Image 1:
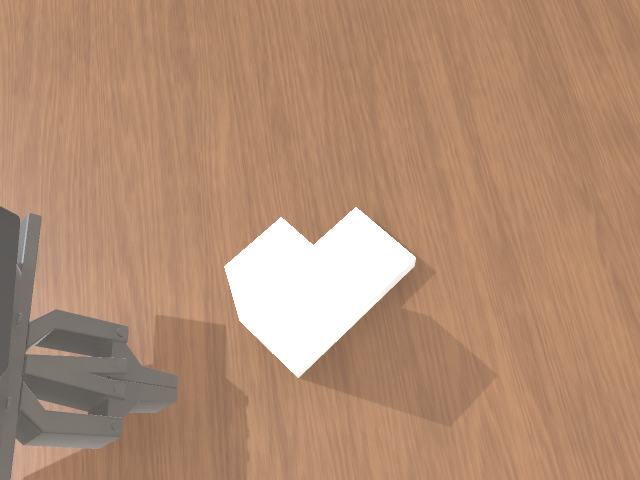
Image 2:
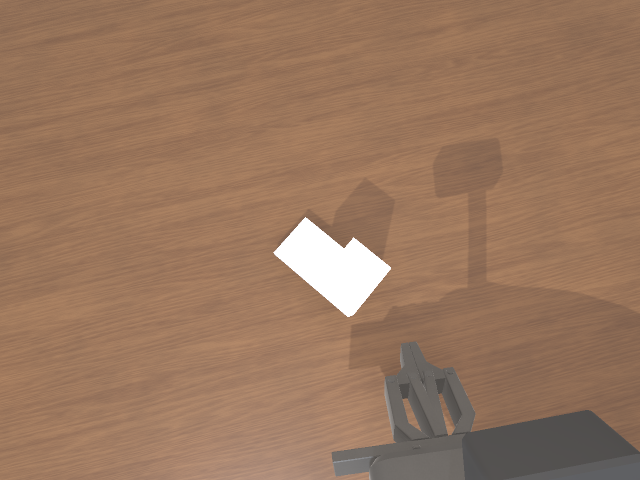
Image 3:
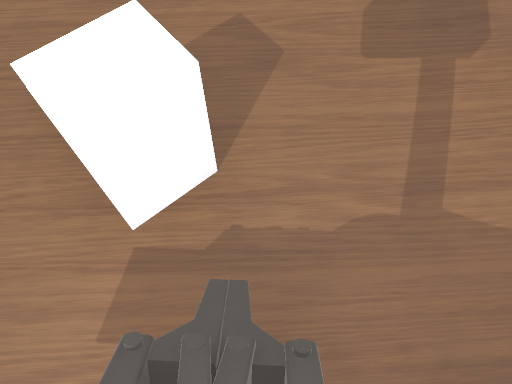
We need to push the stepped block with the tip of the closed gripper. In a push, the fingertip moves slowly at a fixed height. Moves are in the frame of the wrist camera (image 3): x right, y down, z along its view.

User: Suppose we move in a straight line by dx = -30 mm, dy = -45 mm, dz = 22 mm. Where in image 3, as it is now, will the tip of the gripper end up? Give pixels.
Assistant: [151, 168]

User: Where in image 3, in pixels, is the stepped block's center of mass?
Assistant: [125, 122]

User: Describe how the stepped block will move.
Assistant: It slides along with almost no turn.
